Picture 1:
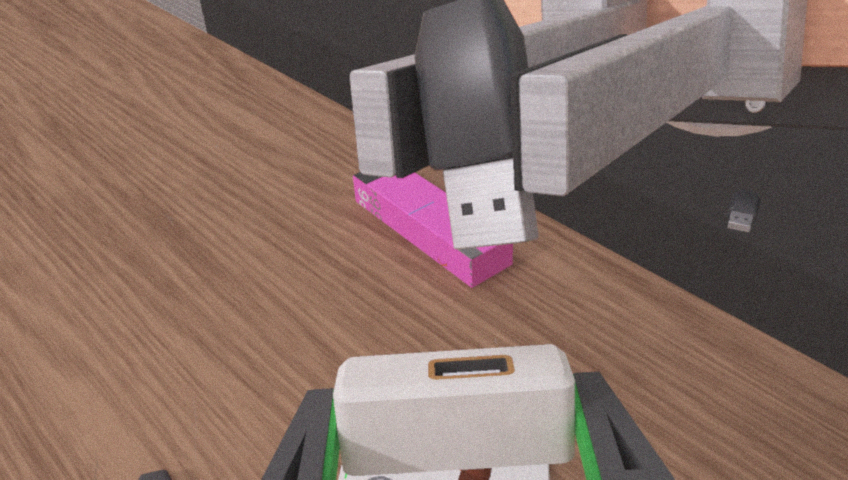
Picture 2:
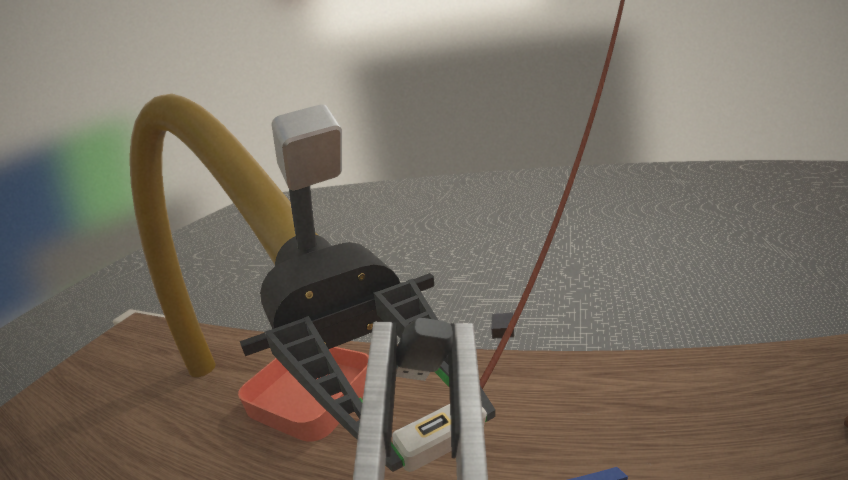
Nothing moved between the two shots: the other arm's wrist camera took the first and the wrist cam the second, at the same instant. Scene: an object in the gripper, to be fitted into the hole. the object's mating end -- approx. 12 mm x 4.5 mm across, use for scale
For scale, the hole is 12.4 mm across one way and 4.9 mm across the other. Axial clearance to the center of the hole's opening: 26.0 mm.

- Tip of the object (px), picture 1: x=496, y=244
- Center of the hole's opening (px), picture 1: x=470, y=367
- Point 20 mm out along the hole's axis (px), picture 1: x=464, y=257
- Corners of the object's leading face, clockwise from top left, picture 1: x=453, y=250, x=468, y=246, x=540, y=238, x=525, y=242
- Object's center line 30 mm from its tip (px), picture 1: x=467, y=38
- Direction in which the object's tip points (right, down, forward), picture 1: [0.14, 0.99, 0.03]
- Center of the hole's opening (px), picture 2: x=433, y=424
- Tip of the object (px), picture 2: x=409, y=373
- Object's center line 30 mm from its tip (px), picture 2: x=429, y=335
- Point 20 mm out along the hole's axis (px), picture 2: x=434, y=397
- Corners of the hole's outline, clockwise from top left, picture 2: x=417, y=427, x=442, y=414, x=449, y=422, x=423, y=435
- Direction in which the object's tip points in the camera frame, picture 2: [-0.24, 0.66, 0.71]
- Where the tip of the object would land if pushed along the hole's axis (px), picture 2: x=410, y=410
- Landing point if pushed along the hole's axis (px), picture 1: x=502, y=399
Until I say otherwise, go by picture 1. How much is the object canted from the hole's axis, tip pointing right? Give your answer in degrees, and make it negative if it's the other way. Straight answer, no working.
5
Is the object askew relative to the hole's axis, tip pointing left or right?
Right
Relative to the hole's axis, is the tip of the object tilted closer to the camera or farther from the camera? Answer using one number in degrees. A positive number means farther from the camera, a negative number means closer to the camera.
-18
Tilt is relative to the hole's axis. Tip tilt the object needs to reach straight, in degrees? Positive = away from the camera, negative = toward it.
+18°
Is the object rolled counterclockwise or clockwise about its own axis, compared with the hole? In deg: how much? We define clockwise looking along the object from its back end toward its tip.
Clockwise, 32°
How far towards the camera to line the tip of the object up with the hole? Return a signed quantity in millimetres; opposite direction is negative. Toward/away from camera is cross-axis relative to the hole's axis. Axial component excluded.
-10.6
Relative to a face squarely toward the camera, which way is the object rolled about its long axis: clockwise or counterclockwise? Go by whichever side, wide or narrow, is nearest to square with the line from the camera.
Clockwise
